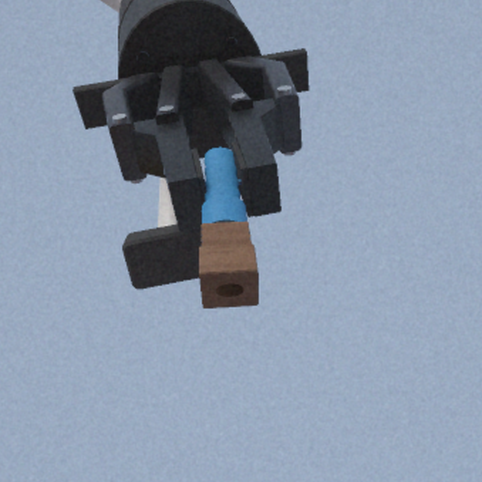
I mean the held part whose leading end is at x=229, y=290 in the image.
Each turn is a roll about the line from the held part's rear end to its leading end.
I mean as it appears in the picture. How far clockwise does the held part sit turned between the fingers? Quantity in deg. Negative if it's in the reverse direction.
5.7
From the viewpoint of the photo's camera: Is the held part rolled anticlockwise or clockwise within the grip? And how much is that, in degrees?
Clockwise, 5.7°
